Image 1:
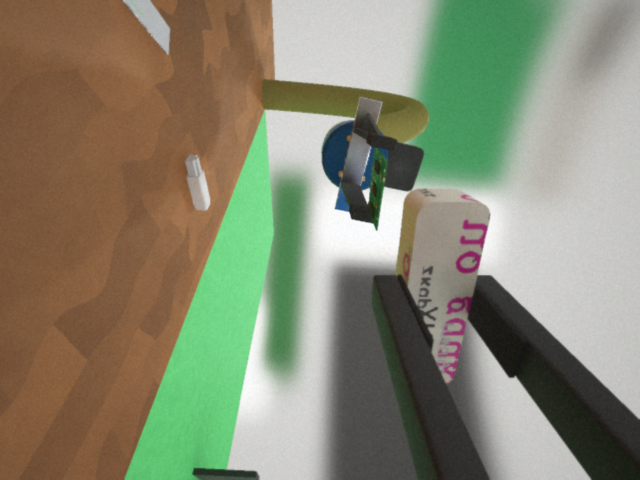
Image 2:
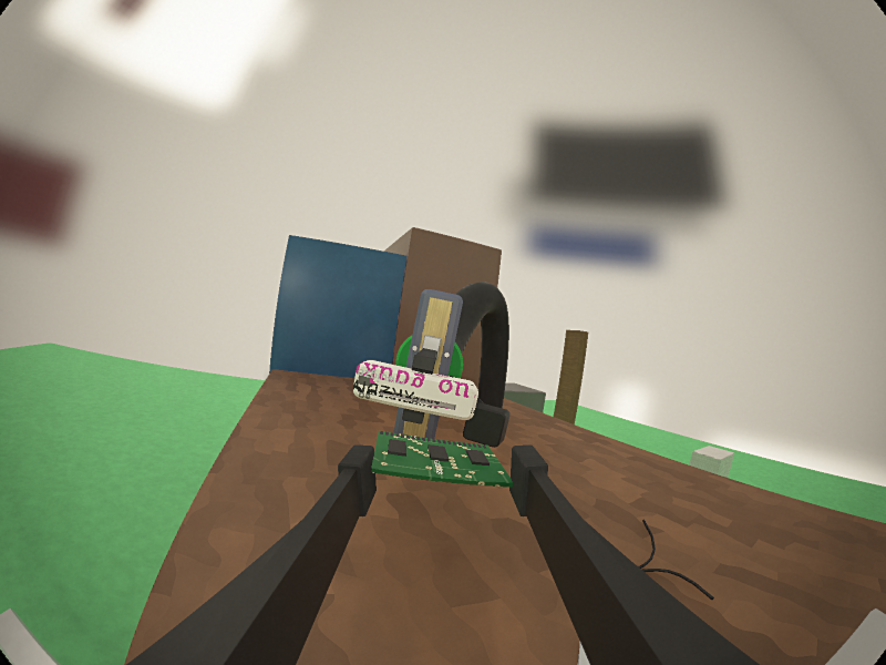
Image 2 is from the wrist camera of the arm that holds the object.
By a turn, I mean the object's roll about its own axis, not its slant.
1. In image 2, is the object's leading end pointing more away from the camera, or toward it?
away

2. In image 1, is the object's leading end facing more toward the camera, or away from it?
toward

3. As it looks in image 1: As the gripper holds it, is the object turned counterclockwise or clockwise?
counterclockwise
